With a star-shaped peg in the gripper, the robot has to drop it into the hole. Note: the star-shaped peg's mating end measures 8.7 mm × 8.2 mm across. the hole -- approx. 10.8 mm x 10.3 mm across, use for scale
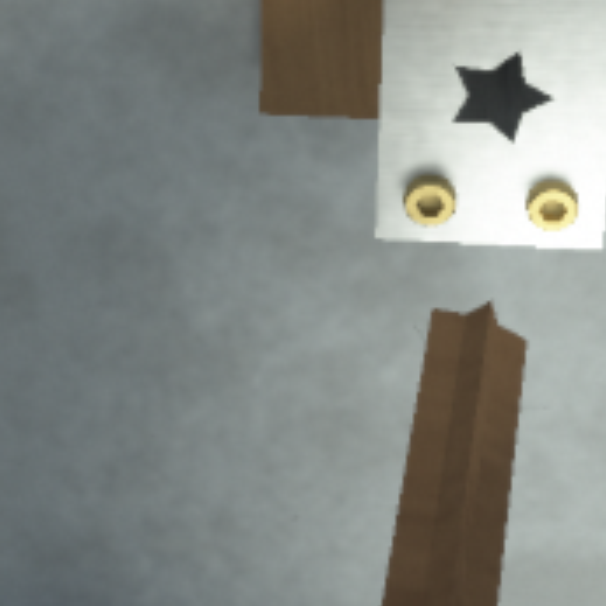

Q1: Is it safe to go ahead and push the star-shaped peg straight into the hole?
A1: Not yet. Swing the star-shaped peg's back end 8 degrees right and 9 degrees to the near side, pivoting on its tip. Turn it 2 degrees clockwise, as seen from its back end. Shift the star-shaped peg 3 mm right and 6 mm to the near side. Then guide it straight in.
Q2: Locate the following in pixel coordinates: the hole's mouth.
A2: (498, 96)
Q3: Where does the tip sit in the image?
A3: (474, 334)
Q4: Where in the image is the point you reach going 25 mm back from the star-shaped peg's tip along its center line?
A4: (439, 580)
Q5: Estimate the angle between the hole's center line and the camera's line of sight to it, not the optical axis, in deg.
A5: 31 degrees
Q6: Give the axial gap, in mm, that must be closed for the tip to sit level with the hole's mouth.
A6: 30 mm
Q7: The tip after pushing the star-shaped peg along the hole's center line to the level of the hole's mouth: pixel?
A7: (467, 147)
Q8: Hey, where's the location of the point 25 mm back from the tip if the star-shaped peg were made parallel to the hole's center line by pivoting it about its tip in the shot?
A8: (482, 545)
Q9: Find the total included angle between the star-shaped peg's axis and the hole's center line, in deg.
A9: 12 degrees
